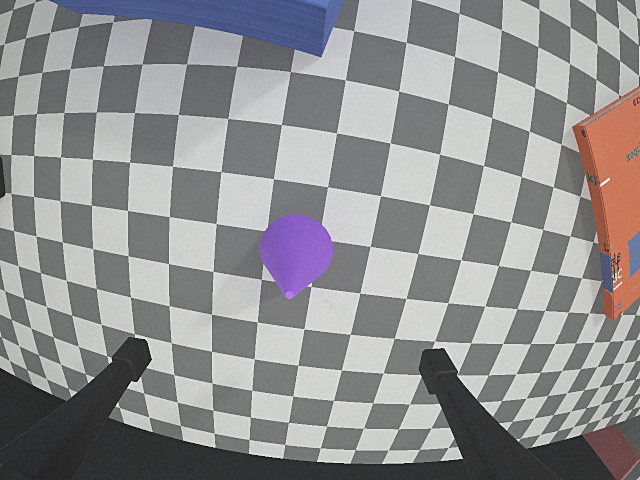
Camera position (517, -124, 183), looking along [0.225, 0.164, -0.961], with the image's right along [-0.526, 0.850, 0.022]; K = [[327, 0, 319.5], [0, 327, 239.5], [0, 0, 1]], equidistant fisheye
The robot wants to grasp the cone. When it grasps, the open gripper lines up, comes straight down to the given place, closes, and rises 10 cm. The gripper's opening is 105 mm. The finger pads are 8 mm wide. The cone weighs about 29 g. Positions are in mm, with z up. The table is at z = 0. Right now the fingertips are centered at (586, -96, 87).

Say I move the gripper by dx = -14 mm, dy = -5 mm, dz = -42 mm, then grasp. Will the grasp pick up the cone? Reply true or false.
true

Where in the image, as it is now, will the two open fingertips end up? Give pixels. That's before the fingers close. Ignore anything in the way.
(185, 276) and (403, 281)

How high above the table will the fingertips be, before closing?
44 mm
